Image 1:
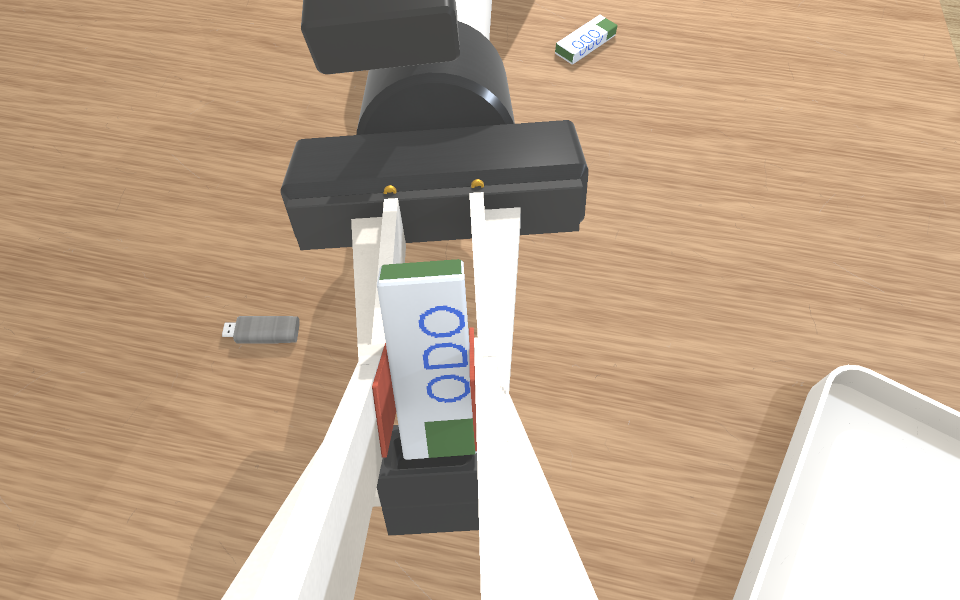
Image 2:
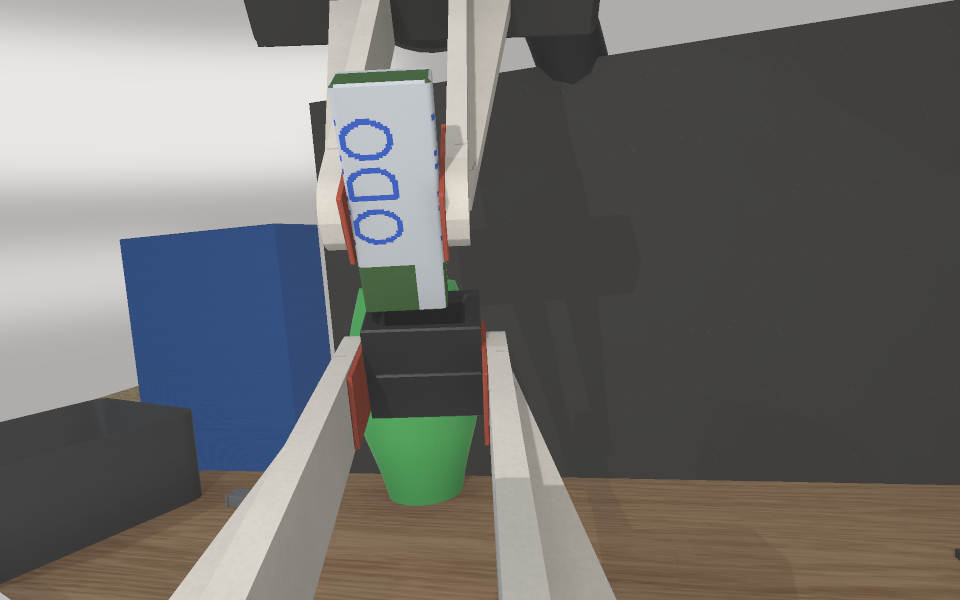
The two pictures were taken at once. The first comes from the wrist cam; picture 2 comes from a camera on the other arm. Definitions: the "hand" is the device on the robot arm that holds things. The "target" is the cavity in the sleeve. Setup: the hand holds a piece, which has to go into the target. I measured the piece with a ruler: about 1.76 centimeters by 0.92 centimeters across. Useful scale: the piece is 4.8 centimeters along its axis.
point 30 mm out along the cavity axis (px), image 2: [411, 176]
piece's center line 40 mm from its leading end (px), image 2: [386, 119]
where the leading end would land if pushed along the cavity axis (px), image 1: [441, 449]
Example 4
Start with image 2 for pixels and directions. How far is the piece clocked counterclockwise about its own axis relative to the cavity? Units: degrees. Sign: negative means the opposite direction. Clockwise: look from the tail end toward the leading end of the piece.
1
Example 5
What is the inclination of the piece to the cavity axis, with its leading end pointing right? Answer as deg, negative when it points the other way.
1
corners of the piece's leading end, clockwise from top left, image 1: [407, 435], [473, 430], [475, 454], [405, 459]
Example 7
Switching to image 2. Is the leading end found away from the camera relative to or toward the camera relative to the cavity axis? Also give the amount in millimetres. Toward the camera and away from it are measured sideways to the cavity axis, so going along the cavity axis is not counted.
away, 1 mm
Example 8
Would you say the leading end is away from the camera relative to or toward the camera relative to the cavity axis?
away
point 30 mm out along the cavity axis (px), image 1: [414, 354]
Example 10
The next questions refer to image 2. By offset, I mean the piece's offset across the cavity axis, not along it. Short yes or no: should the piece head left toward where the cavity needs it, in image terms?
No
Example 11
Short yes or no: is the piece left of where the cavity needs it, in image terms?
Yes
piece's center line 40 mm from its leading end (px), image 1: [424, 303]
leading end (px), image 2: [408, 299]
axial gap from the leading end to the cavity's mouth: 2 mm
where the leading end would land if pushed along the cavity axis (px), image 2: [408, 306]
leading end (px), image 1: [440, 444]
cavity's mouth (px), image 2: [422, 309]
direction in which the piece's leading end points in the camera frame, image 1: [0.06, 0.87, 0.50]
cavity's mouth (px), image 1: [428, 447]
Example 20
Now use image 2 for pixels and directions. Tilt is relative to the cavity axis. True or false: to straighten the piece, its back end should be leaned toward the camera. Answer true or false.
false
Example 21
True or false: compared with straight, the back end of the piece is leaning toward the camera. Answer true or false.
true
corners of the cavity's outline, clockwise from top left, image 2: [383, 299], [464, 296], [464, 319], [377, 322]
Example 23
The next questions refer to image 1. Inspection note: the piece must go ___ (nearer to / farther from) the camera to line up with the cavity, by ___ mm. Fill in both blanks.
Farther from, 2 mm
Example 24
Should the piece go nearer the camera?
No
